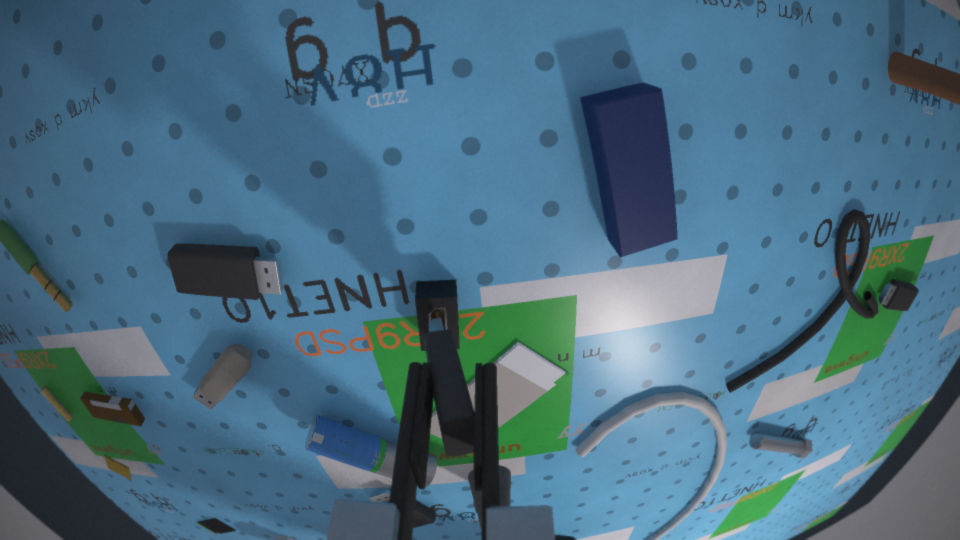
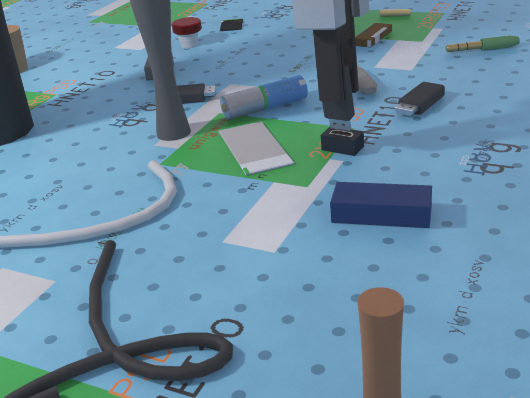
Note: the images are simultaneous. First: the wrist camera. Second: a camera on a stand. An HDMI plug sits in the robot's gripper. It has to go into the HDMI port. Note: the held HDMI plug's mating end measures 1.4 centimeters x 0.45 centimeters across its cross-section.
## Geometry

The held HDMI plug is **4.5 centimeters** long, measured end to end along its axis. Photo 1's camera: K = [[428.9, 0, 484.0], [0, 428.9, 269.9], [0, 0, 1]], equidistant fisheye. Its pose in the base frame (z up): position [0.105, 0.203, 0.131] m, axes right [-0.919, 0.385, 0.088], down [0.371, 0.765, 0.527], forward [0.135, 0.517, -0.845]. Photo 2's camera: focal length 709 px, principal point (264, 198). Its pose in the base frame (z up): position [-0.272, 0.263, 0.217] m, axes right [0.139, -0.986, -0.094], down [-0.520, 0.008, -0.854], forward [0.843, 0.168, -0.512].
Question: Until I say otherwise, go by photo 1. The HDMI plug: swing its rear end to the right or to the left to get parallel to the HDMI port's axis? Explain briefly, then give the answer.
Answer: Leading end at (435, 333)
30 mm back along its center line: (450, 396)
If it were straight, that would be at (436, 396)
The difference has a component of 14.5 px to the right
At about 3.31 px/mm, that's 14.5 / 3.31 = 4.4 mm
Its rear end leans asin(4.4 / 30) = 8° that way, so its leading end points to the left
=> left
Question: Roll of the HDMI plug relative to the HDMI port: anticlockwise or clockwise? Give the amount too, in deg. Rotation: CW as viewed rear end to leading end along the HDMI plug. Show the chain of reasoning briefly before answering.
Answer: Across its leading end, its midline runs from (429, 334) to (442, 332)
Matched to the HDMI port, that would run from (429, 334) to (442, 332)
So it's rolled about 0°
=> 0°
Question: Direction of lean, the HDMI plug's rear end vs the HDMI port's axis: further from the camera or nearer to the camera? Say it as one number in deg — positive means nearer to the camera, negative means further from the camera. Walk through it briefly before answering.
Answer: Leading end at (435, 333)
30 mm back along its center line: (450, 396)
If it were straight, that would be at (436, 396)
The difference has a component of 1.0 px further from the camera
At about 2.16 px/mm, that's 1.0 / 2.16 = 0.5 mm
Its rear end leans asin(0.5 / 30) = 1° that way, so its leading end points nearer to the camera
=> -1
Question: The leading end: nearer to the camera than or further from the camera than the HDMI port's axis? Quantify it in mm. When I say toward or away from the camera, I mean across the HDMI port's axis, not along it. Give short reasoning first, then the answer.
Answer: Photo 1: leading end at (435, 333), HDMI port at (438, 325)
Photo 2: leading end at (341, 127), HDMI port at (342, 133)
Let g be the gap along the axis, d the offset away from photo 1's camera, and s the offset to the right in photo 1
s ≈ -0.9 mm
In photo 1 it looks 2.8 mm out along the axis: 0.63 g + 0.78 d = 2.8
In photo 2 it looks 3.5 mm out along the axis: 0.9 g + 0.22 d - 0.38 s = 3.5
Solving: g = 3.3 mm, d = 0.9 mm
=> further, 0.9 mm
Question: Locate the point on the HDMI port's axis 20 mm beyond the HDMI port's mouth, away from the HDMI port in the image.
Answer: (438, 364)
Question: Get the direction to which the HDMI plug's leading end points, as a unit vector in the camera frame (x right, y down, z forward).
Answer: [-0.23, -0.54, 0.81]
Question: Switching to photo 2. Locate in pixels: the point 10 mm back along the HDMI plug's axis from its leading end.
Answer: (339, 114)
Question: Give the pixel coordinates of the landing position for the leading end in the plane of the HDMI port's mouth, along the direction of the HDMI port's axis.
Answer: (341, 132)
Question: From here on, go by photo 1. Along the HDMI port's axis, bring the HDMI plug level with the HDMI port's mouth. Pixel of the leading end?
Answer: (435, 327)
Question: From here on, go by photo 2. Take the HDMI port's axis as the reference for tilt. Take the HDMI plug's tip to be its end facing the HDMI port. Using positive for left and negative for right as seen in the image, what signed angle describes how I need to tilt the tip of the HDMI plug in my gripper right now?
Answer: 5°
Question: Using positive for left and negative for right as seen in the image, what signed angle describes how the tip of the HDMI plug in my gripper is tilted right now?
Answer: -5°
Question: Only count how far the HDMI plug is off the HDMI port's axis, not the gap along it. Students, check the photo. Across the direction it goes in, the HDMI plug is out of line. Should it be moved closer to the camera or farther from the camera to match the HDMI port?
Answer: Closer
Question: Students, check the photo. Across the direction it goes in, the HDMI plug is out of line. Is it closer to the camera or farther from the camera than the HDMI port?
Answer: Farther
